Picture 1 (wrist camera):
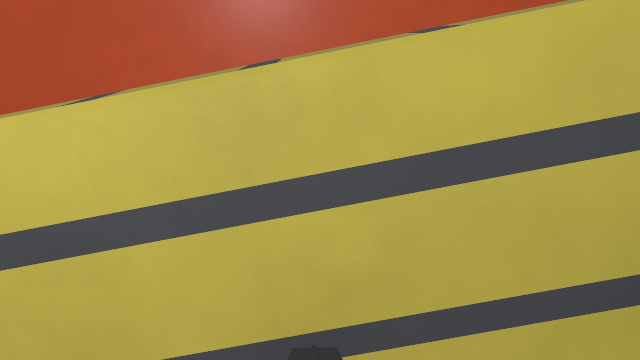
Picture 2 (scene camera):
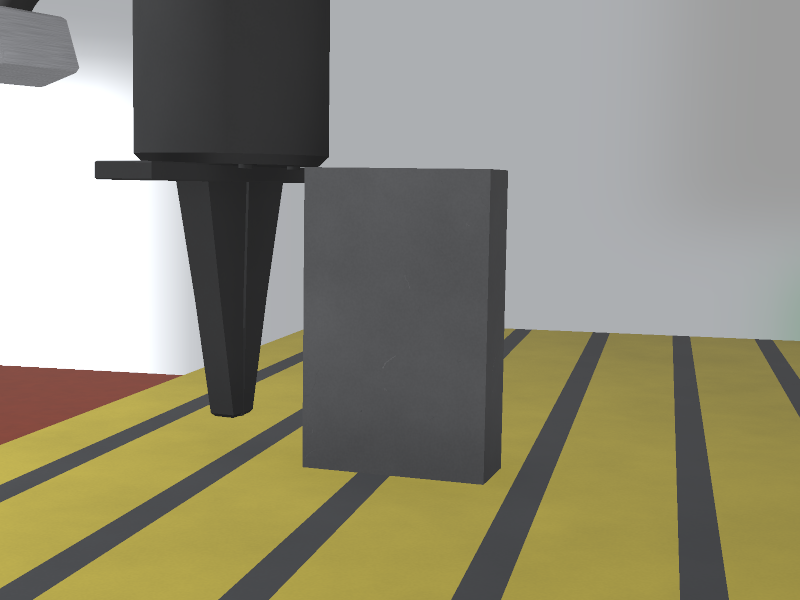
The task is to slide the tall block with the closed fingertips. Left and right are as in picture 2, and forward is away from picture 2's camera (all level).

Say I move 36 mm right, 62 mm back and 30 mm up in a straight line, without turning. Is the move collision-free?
No.
